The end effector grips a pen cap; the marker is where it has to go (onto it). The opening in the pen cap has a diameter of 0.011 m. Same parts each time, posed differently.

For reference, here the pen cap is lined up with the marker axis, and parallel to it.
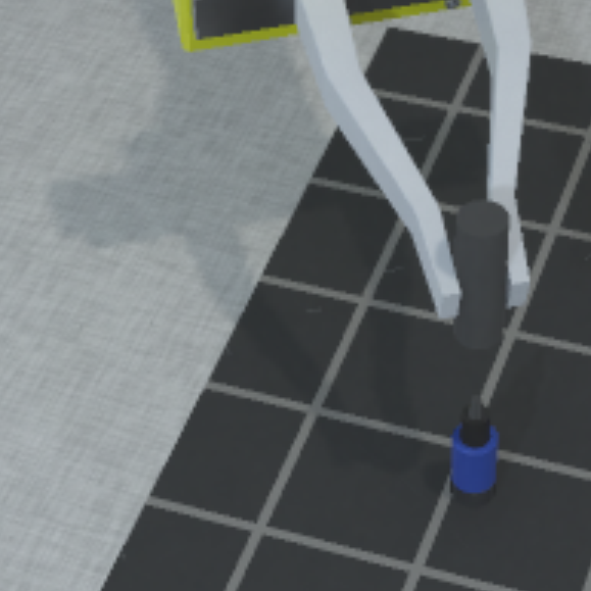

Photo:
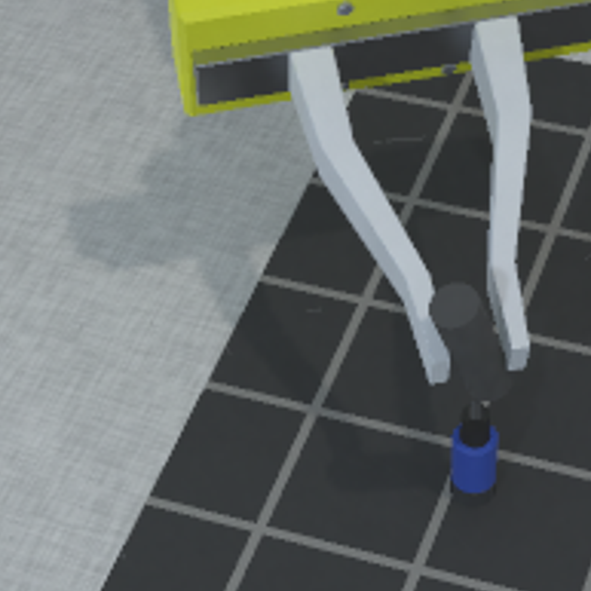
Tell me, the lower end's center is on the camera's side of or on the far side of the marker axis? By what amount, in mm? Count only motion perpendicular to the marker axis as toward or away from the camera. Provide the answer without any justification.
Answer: 1.4 mm to the camera's side
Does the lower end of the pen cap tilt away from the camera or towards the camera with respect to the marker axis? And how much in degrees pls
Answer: 14° away
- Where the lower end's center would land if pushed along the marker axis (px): (489, 402)

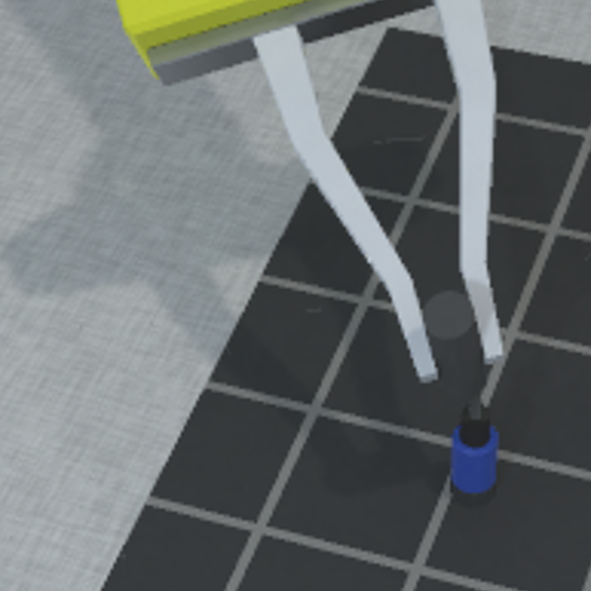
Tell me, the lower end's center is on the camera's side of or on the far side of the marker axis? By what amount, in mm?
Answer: 1.3 mm to the far side
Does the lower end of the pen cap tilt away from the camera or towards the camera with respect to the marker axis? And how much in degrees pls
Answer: 19° away
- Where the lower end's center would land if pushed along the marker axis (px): (463, 395)

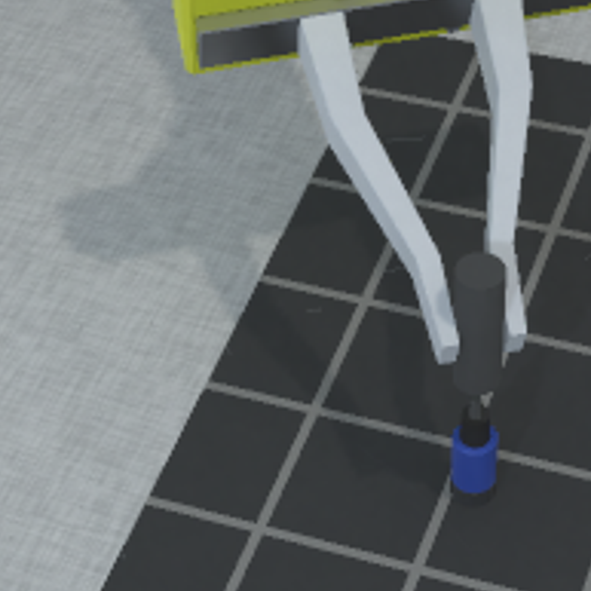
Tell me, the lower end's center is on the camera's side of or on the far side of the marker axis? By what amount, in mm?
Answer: 0.2 mm to the far side
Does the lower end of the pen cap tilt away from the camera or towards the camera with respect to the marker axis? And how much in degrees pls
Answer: 0°
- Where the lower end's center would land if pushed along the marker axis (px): (476, 398)

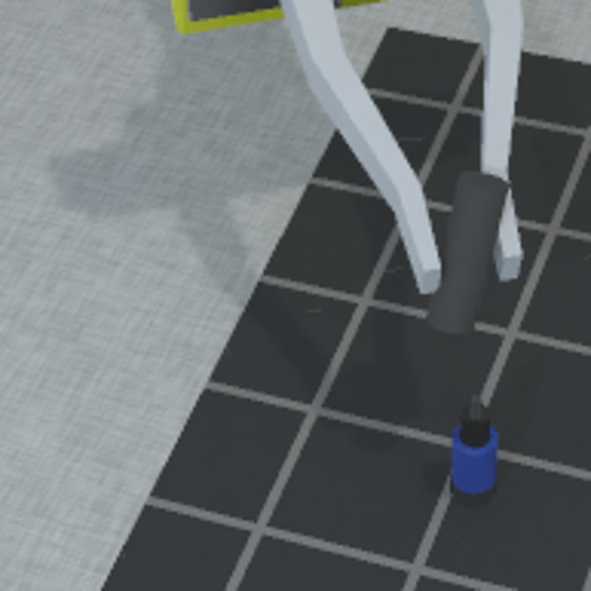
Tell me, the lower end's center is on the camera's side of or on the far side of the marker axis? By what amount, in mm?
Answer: 7.5 mm to the far side
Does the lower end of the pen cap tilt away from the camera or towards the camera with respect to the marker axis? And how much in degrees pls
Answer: 23° towards
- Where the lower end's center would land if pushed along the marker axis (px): (448, 379)

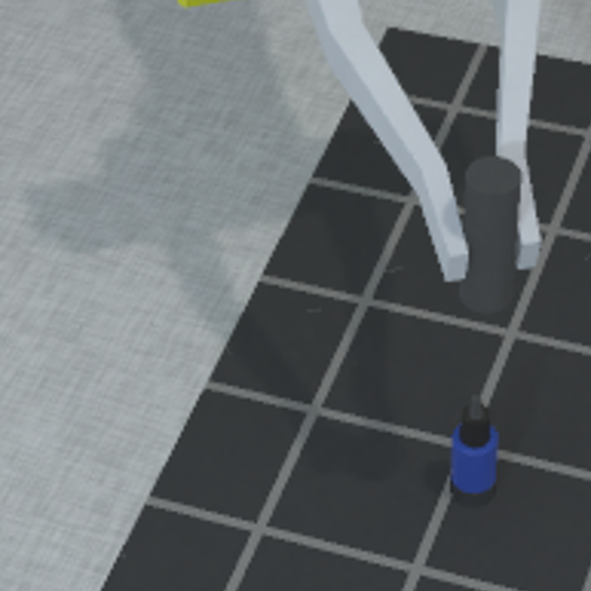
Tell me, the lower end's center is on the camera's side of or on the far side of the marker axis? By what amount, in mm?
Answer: 8.0 mm to the camera's side
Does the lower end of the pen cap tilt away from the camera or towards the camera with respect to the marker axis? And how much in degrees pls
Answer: 1° away
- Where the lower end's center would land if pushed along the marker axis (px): (481, 419)

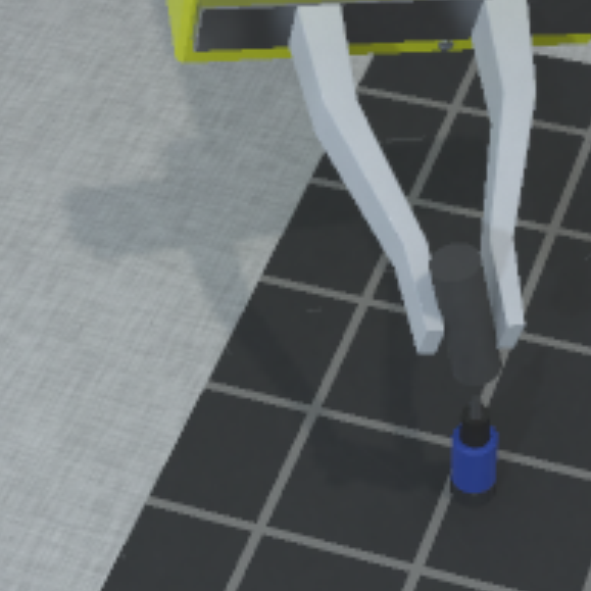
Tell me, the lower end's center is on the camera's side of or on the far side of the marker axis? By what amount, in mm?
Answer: 5.5 mm to the camera's side
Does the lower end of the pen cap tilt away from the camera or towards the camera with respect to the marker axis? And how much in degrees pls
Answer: 2° away
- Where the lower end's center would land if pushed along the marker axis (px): (475, 412)

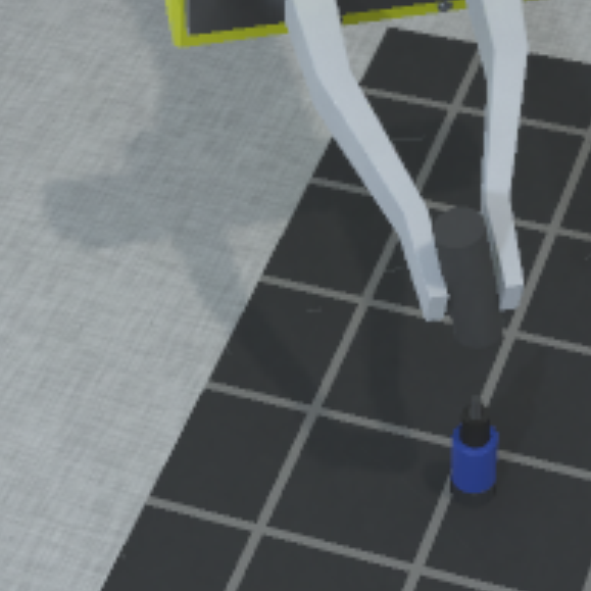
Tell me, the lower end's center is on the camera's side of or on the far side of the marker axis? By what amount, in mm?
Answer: 0.2 mm to the camera's side
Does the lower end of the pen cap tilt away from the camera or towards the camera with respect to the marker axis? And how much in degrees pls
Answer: 6° away
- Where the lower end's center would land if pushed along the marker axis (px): (476, 399)
